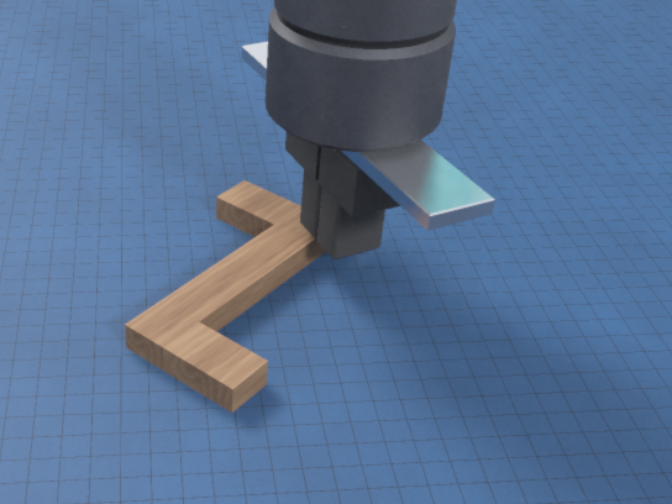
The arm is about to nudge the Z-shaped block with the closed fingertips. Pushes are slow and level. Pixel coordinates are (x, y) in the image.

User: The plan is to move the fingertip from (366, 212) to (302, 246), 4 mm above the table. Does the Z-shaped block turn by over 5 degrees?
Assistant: No.
